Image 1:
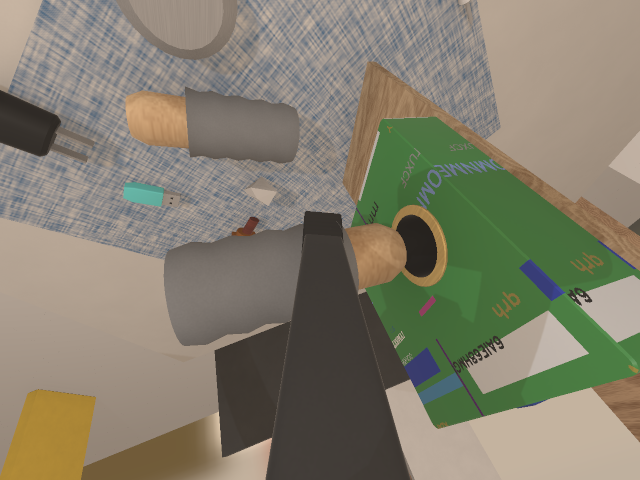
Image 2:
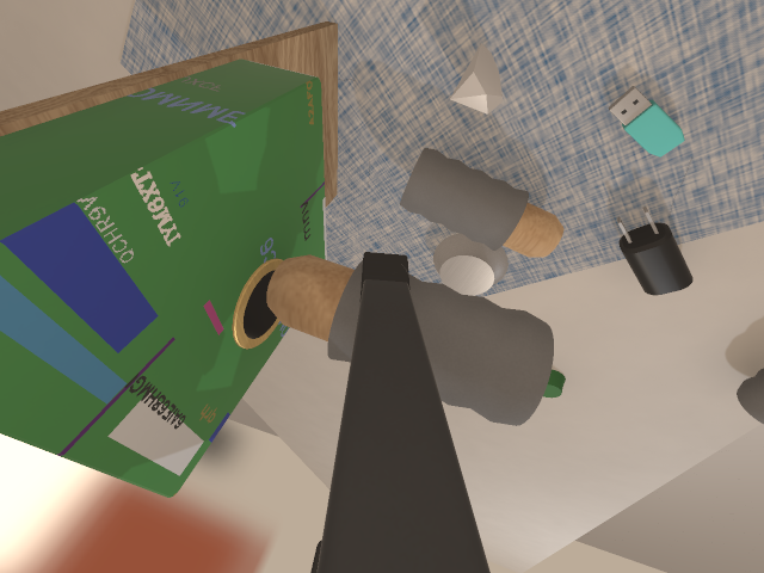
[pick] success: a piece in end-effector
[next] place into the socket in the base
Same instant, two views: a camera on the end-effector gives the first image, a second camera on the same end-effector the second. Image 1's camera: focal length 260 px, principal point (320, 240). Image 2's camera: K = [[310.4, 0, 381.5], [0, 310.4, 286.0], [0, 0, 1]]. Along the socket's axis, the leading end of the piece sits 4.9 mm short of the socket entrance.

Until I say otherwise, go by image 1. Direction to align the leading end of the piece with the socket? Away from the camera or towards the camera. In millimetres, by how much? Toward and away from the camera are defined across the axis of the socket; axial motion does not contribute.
10.4 mm towards

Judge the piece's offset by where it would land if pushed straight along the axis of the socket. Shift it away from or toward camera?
Toward

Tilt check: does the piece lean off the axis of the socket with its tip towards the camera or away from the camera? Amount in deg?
0 degrees

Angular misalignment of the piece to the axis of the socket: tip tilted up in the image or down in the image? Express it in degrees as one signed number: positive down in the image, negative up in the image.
0
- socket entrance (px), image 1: (413, 246)
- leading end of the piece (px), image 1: (392, 249)
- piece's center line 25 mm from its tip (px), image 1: (347, 259)
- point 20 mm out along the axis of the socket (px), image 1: (376, 254)
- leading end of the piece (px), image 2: (283, 284)
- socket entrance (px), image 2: (267, 304)
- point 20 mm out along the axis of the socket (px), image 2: (311, 320)
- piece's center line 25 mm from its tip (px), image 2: (340, 304)
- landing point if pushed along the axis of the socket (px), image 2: (272, 280)
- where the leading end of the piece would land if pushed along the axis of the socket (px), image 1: (401, 248)

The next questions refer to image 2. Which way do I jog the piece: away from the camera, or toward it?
away

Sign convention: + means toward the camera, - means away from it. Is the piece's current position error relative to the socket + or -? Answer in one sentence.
The error is +.

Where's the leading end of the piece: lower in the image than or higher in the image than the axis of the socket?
higher

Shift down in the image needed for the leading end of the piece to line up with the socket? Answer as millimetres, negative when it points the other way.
9.7
